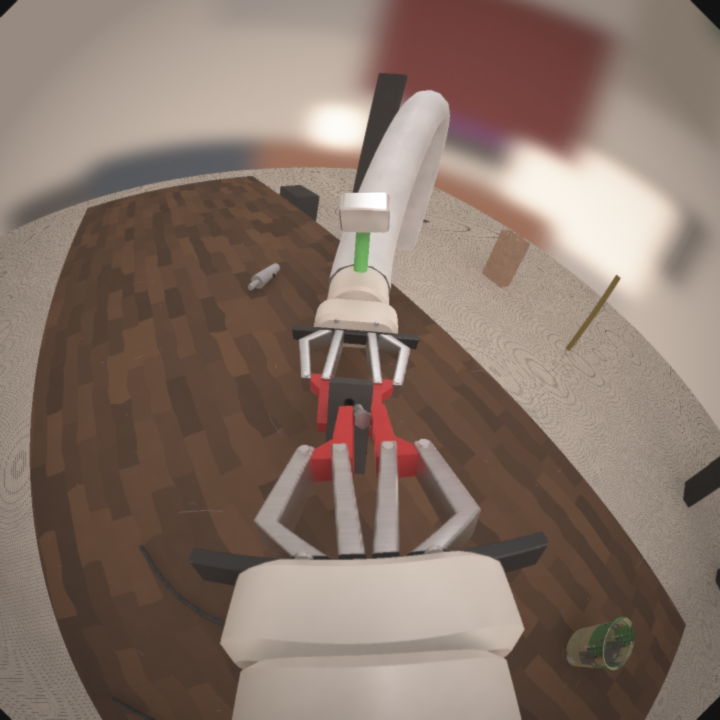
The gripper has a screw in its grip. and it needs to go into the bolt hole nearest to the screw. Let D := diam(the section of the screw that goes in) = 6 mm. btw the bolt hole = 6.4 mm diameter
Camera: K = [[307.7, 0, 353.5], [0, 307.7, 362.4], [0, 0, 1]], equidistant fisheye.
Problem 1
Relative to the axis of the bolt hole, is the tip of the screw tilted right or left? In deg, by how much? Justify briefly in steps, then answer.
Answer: Tip at [357, 408]
20 mm back along its center line: [362, 419]
If it were straight, that would be at [358, 419]
The difference has a component of 4.2 px right
At about 1.86 px/mm, that's 4.2 / 1.86 = 2.3 mm
Its rear end leans asin(2.3 / 20) = 7° that way, so its tip points left
So: left, 7°
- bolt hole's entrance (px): [349, 403]
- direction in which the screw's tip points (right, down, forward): [-0.10, -0.13, 0.99]
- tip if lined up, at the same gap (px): [348, 409]
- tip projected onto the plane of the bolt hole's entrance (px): [357, 403]
